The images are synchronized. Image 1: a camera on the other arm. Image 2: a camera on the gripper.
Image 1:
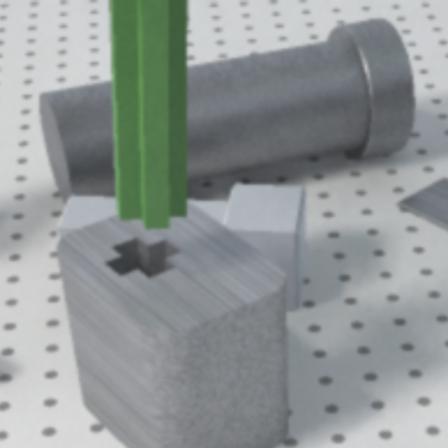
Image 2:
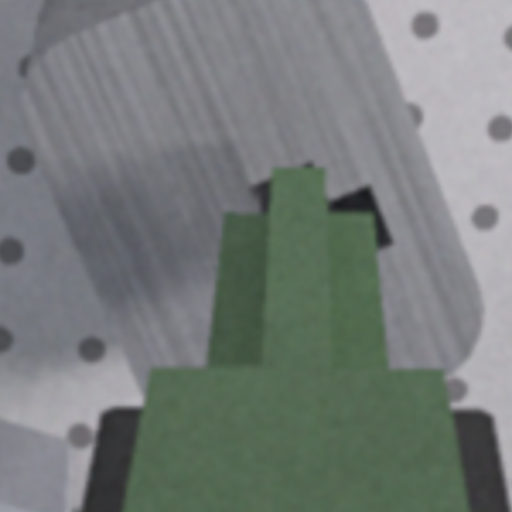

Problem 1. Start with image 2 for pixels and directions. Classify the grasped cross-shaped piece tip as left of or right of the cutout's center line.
Left
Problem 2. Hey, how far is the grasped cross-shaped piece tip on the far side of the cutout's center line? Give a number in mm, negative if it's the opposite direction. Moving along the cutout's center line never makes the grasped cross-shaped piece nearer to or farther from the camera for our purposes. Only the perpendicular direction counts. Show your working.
Image 2: leading end at (298, 237), cutout at (309, 243)
Image 1: leading end at (151, 213), cutout at (143, 257)
Let g be the gap along the axis, d the offset away from image 2's camera, and s the offset to the right in image 2
s ≈ -0.8 mm
In image 2 it looks -0.8 mm out along the axis: 0.31 g + 0.95 d + 0.01 s = -0.8
In image 1 it looks 8.3 mm out along the axis: 0.86 g + 0.47 d - 0.2 s = 8.3
Solving: g = 12.1 mm, d = -4.8 mm
Answer: -4.8
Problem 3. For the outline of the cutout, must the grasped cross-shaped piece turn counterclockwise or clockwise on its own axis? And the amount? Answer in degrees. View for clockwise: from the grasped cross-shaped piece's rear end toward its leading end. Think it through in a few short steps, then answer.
Across its leading end, its midline runs from (224, 237) to (372, 238)
Matched to the cutout, that would run from (229, 263) to (367, 212)
So it's rolled about 22° clockwise
Answer: Counterclockwise, 22 degrees
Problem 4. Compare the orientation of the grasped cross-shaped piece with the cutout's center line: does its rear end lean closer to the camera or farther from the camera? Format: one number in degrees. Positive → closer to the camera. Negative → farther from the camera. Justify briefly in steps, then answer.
If it were straight, the grasped cross-shaped piece would be seen about 18° from end-on
It's seen about 19° from end-on
Its rear end leans 19 - 18 = 1° farther from the camera, so its leading end points closer to the camera
Answer: -1
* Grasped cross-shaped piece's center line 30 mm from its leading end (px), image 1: (149, 58)
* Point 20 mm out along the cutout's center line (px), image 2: (331, 312)
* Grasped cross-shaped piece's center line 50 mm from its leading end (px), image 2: (296, 487)
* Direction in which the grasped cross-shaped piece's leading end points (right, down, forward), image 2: [0.00, -0.26, 0.96]
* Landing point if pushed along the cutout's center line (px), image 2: (287, 200)
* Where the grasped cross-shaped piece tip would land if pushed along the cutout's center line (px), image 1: (157, 266)
